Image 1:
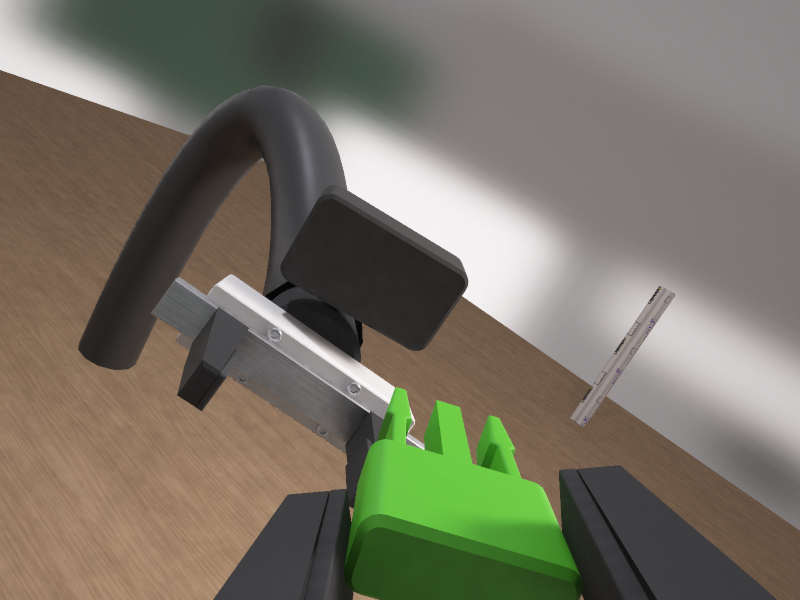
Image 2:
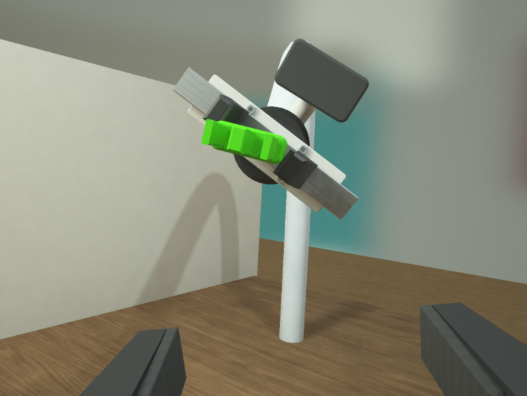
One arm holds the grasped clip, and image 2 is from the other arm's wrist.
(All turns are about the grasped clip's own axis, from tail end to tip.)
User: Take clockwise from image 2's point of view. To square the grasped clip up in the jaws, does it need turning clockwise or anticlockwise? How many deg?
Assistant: 23.3° clockwise
